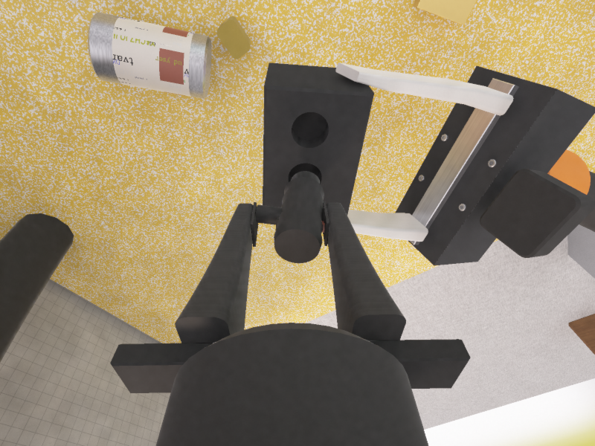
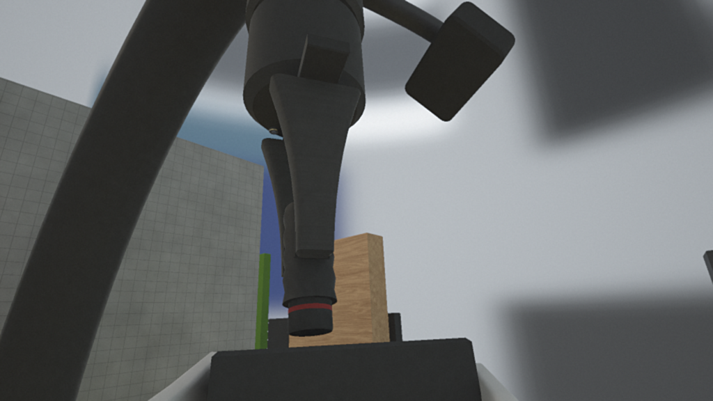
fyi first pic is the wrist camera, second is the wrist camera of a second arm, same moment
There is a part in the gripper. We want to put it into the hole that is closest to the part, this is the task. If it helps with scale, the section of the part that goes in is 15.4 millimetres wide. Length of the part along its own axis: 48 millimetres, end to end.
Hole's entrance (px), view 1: (304, 178)
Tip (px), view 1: (305, 183)
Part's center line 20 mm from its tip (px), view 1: (302, 206)
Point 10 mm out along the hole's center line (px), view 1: (305, 188)
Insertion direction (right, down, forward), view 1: [-0.01, -0.61, 0.79]
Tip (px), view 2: (310, 332)
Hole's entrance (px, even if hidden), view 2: (312, 347)
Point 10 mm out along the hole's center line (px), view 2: (312, 316)
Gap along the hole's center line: 5 mm
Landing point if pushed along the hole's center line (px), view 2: (310, 347)
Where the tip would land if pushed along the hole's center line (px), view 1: (304, 179)

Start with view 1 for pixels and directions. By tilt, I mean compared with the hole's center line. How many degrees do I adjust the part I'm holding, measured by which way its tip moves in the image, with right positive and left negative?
-6°

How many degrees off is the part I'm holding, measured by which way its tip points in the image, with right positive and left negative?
6°

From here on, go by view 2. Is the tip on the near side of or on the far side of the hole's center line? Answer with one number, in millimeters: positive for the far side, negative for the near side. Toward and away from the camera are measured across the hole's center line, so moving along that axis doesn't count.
0

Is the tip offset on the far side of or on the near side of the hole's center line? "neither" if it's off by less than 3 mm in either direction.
neither
